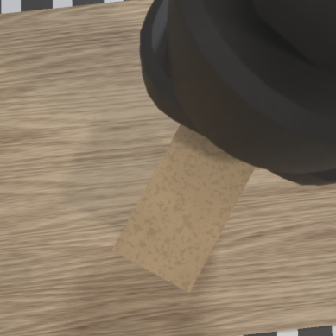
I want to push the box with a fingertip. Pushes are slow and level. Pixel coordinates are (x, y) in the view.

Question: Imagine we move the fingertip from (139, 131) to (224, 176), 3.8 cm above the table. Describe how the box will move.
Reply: It slides, and turns clockwise by about 55° (seen from above).

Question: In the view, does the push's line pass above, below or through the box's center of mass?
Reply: Above it

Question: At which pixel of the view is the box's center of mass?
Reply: (179, 206)

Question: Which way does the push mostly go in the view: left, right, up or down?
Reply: right
